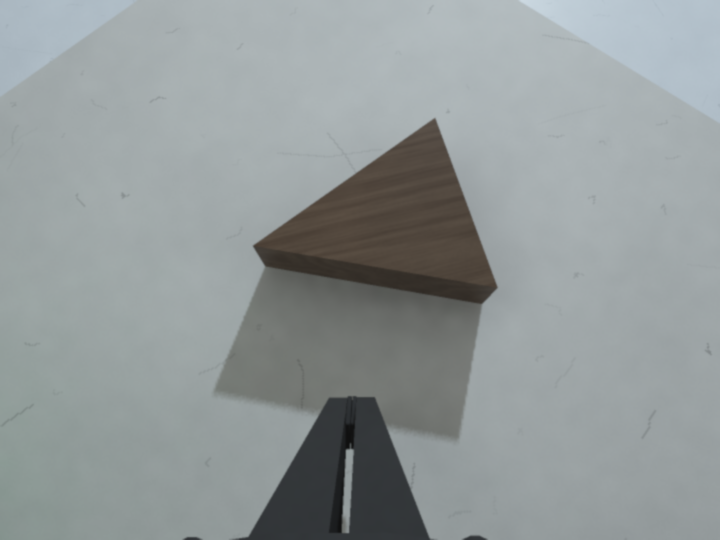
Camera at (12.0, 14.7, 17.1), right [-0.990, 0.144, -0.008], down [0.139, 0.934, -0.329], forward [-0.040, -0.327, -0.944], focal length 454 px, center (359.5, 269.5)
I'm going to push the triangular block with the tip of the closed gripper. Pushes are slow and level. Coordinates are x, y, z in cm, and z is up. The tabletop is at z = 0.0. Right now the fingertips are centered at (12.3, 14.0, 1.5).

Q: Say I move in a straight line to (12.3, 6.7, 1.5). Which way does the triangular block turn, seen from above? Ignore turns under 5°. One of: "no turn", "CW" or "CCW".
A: CW

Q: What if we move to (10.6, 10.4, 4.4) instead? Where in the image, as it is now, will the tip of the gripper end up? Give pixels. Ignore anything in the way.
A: (389, 270)

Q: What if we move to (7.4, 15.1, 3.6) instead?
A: (527, 419)

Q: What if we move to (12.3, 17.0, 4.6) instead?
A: (366, 528)

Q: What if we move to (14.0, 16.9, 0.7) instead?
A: (312, 508)
